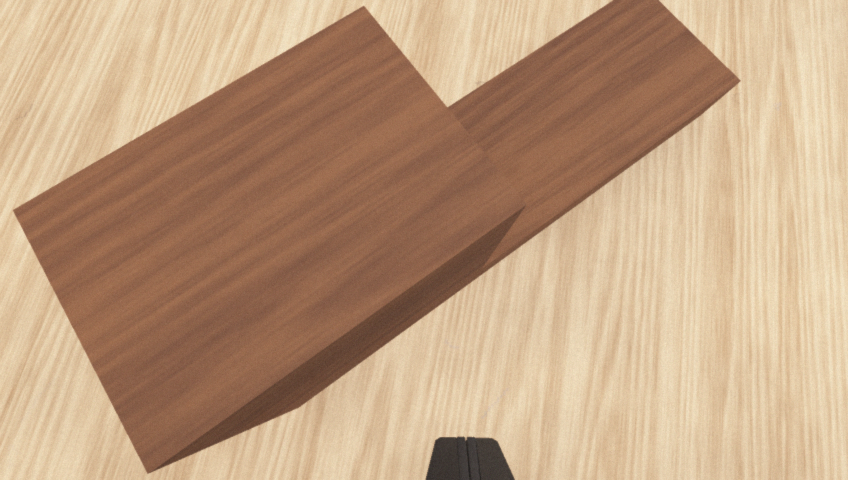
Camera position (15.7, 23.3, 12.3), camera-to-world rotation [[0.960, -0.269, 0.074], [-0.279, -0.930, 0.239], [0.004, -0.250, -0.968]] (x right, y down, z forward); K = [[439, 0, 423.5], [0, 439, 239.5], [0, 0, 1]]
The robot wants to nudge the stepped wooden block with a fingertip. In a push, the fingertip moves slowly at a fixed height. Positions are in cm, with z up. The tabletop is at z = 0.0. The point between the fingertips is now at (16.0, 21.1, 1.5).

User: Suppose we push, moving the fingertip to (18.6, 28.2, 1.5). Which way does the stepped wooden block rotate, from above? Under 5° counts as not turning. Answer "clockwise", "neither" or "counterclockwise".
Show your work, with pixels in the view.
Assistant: The push goes from (465, 445) to (474, 141).
In the view, it goes mostly up.
The center of mass is at (409, 210). Projected to the push's height, it's at (410, 223).
The push's line passes right of the center of mass.
Pushing up, right of the center of mass, turns it counterclockwise.
Answer: counterclockwise

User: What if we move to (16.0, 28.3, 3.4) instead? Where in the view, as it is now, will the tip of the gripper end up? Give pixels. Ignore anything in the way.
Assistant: (375, 126)
